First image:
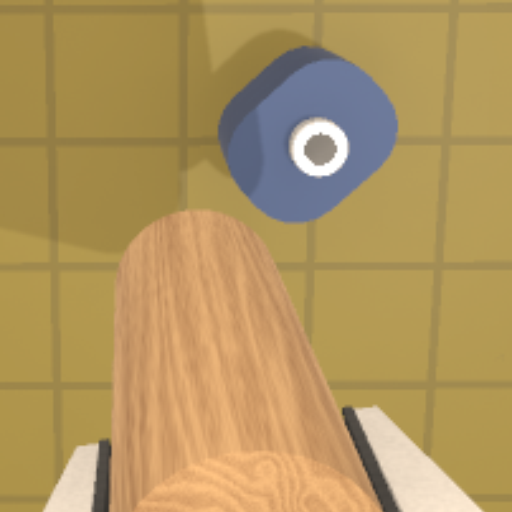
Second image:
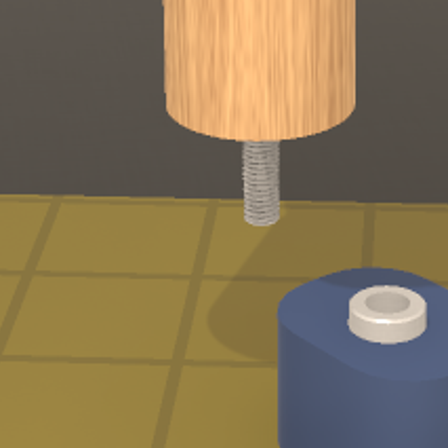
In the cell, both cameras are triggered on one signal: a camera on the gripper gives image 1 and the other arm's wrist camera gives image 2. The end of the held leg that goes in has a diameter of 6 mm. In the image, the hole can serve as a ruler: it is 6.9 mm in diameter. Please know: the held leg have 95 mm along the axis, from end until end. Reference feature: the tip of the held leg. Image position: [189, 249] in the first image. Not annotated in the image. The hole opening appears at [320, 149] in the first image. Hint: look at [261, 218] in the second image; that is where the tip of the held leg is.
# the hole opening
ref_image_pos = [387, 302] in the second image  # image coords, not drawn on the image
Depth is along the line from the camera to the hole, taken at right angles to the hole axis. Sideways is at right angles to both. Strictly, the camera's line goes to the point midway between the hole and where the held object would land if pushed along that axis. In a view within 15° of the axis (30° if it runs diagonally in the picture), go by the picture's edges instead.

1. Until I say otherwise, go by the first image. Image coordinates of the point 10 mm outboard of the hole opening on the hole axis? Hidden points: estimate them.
[331, 161]
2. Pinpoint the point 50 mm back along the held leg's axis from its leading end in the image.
[211, 365]
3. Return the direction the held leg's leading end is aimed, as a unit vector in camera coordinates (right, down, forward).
[-0.01, -0.17, 0.98]
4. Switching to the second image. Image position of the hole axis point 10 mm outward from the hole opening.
[388, 243]
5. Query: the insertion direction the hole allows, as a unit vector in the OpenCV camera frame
[-0.01, 0.92, 0.40]
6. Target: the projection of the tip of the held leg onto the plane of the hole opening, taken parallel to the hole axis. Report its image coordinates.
[261, 221]
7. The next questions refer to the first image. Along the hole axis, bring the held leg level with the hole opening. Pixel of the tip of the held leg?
[188, 248]
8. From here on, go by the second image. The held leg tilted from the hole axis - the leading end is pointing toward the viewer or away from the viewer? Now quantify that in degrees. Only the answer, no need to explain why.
away, 1°
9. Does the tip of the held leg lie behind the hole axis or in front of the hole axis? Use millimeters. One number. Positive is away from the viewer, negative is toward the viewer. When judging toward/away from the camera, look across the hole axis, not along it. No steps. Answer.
27.8
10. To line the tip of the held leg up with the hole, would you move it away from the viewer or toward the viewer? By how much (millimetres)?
toward, 27.8 mm
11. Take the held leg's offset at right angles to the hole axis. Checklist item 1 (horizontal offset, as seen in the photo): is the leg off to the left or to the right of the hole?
Left
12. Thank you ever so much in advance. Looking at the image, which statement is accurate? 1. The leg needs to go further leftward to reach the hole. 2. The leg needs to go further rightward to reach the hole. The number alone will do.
2
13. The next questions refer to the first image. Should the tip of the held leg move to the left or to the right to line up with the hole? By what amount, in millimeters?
right, 33.2 mm
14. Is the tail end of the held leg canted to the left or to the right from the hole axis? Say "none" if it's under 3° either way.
none
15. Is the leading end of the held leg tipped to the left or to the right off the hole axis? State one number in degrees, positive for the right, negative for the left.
-1
